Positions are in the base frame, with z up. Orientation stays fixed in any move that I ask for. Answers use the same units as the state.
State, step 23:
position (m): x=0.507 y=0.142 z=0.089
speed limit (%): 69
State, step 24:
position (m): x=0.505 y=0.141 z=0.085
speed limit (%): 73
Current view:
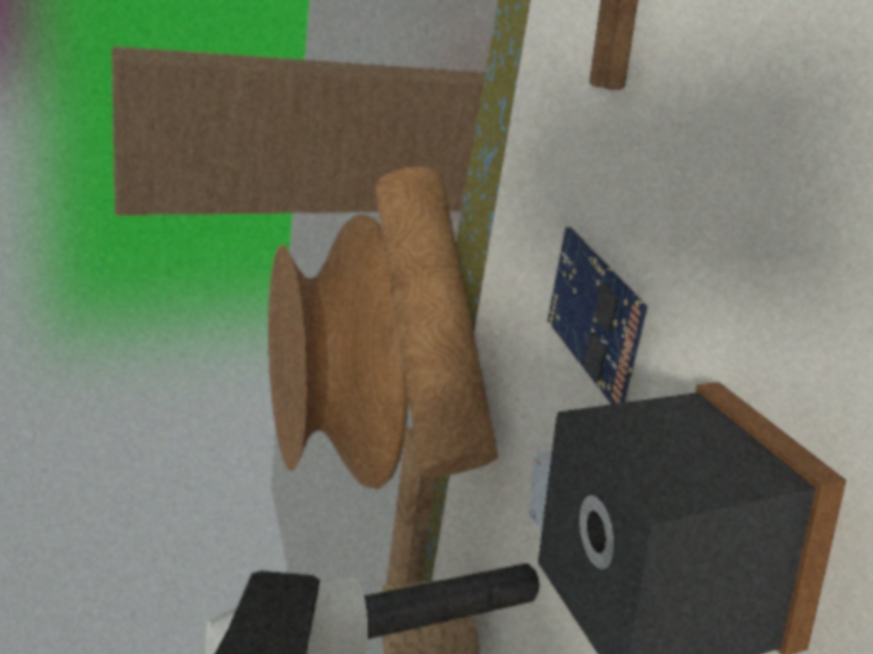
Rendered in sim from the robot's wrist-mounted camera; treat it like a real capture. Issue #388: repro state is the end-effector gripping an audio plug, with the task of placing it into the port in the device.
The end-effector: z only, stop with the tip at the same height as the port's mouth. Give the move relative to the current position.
x=0.000 y=0.000 z=-0.008
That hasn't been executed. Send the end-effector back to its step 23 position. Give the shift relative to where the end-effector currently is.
x=0.002 y=0.001 z=0.004
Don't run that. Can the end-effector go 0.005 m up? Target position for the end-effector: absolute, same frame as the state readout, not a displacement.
x=0.505 y=0.141 z=0.090
